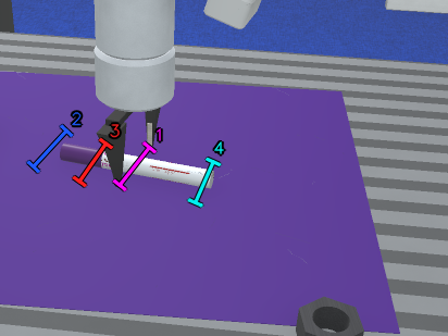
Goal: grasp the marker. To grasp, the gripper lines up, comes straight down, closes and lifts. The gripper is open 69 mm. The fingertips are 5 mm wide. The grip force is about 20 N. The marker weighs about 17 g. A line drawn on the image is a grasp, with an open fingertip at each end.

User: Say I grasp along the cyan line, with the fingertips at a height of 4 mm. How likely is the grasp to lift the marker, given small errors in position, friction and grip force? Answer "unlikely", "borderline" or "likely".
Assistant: likely
